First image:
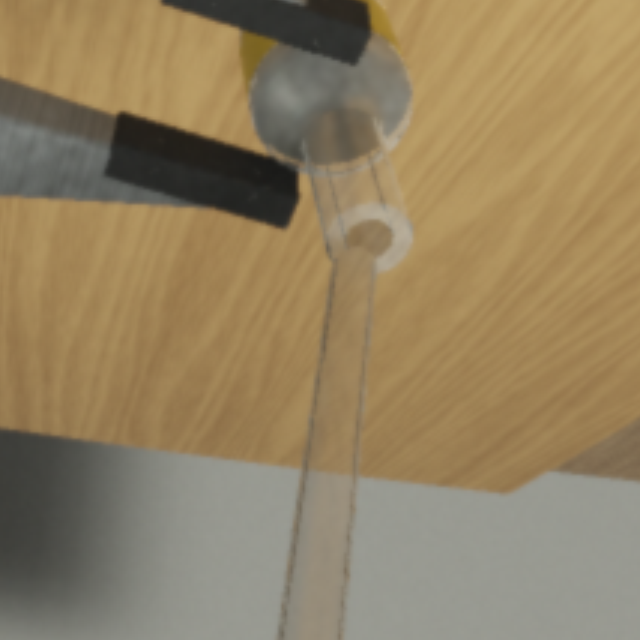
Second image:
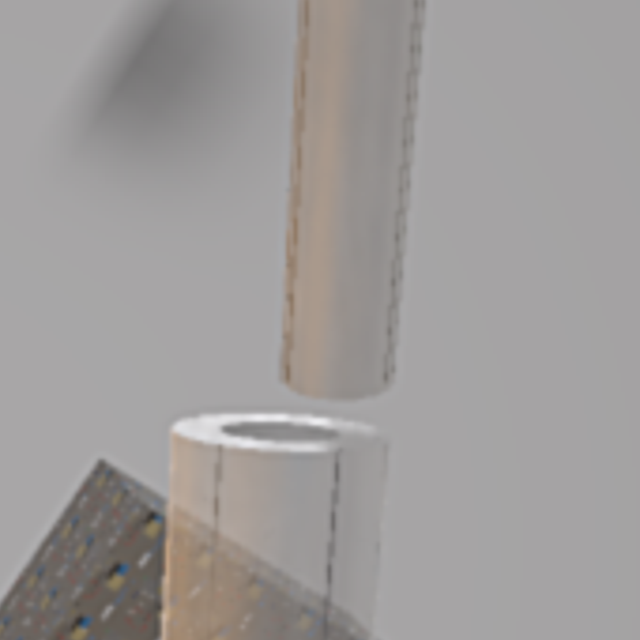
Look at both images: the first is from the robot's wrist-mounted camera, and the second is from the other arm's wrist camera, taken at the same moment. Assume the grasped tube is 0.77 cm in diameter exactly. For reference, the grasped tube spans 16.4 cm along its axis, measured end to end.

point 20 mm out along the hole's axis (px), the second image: [298, 147]
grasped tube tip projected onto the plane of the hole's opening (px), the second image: [332, 437]
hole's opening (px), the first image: [369, 240]
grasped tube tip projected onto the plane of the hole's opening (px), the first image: [350, 251]
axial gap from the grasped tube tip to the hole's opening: 4.2 mm
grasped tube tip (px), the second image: [336, 378]
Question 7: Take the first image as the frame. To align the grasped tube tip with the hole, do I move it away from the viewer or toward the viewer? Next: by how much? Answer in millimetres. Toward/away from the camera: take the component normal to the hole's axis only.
1.4 mm toward
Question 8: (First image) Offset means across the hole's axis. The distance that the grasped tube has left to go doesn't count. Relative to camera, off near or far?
Far
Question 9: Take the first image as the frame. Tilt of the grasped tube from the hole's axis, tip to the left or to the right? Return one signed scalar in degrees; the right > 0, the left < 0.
9.8
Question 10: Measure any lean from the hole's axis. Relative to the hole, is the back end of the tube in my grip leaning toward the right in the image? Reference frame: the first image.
No
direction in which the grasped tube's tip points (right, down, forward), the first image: [0.02, -0.49, 0.87]
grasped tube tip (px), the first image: [354, 266]
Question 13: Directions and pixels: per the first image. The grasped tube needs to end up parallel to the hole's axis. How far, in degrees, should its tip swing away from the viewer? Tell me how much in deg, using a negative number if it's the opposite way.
-11.9
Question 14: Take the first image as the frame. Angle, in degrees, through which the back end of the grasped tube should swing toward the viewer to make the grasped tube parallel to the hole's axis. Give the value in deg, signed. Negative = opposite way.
-11.9
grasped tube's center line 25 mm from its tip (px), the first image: [344, 344]
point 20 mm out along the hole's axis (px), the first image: [389, 314]
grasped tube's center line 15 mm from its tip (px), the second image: [350, 169]
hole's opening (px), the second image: [279, 431]
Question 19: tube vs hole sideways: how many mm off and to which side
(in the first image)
3.7 mm, left
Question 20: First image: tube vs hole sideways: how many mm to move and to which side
3.7 mm, right
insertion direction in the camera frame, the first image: [-0.19, -0.62, 0.76]
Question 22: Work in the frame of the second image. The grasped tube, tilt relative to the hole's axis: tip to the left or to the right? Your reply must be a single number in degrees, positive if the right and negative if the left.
0.5
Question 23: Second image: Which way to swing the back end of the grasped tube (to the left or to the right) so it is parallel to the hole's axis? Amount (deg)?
0.5° right
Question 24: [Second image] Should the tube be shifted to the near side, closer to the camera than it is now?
No
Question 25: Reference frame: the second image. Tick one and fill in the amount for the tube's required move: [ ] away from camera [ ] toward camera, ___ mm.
Away from camera, 1.4 mm
